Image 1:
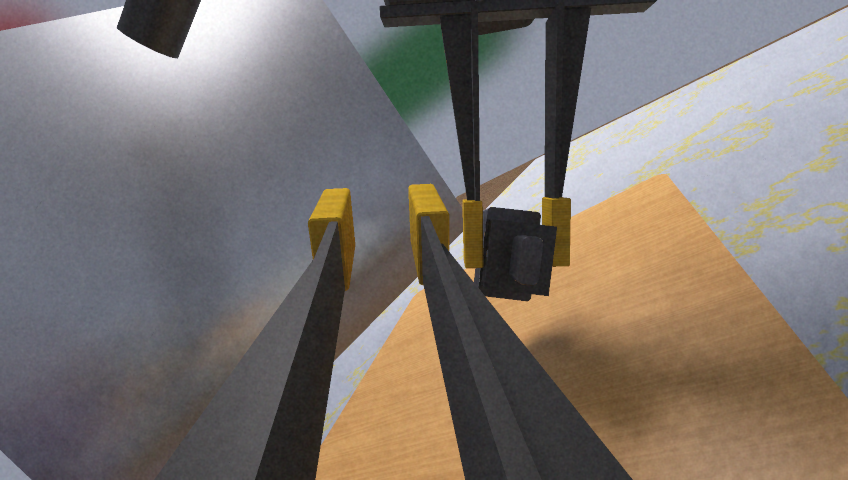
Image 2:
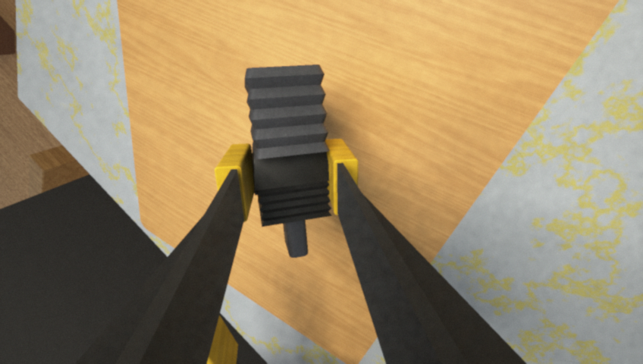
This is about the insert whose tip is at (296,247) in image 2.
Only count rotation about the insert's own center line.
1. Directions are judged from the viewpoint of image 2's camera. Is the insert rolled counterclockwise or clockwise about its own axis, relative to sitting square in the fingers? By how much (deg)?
counterclockwise, 8°
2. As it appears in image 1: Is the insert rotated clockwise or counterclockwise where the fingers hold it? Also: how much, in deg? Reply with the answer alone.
clockwise, 8°
